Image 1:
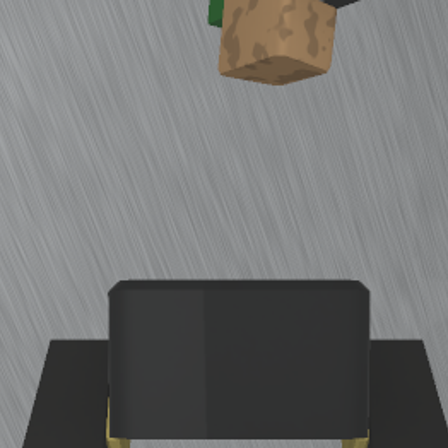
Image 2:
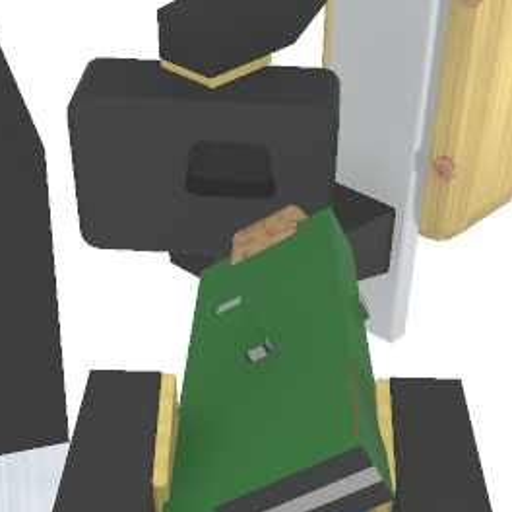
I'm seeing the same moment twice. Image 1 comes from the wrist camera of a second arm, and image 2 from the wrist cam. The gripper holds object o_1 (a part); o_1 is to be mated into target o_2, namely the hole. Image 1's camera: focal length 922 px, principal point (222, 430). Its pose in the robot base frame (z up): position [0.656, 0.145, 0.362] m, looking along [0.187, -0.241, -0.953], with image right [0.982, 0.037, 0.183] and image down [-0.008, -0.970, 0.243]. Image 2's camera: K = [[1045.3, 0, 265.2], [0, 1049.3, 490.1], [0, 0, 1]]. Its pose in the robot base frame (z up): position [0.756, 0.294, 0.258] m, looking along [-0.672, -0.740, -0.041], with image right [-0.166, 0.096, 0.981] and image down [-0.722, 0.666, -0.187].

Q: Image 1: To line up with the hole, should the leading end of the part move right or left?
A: left
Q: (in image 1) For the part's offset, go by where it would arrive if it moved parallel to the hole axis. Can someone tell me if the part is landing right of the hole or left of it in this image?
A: It's landing right of it.
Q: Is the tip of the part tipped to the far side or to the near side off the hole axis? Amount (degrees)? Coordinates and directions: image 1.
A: far side, 3°
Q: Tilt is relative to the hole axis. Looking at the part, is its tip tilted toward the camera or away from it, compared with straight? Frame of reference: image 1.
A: away
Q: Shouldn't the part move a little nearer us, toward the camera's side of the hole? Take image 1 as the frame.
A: No
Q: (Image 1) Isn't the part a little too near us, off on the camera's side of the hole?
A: Yes
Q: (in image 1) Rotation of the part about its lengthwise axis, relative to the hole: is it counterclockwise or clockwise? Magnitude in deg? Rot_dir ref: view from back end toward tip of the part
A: counterclockwise, 30°
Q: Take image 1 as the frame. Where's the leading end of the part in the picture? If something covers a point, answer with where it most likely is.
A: (275, 72)
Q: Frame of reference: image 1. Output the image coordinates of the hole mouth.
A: (259, 291)
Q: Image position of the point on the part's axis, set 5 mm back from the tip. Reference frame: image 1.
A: (280, 23)
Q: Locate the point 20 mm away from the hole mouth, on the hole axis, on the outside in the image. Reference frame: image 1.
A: (260, 117)
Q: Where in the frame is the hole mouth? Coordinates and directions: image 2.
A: (229, 171)
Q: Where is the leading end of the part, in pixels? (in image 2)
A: (275, 240)
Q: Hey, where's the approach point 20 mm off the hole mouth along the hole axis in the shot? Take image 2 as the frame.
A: (217, 236)
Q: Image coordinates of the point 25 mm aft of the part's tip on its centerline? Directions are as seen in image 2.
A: (275, 327)
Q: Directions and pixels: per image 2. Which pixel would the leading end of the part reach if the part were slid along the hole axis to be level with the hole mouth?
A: (284, 166)
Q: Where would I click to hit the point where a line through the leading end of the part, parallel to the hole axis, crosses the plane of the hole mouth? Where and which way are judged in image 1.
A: (274, 285)
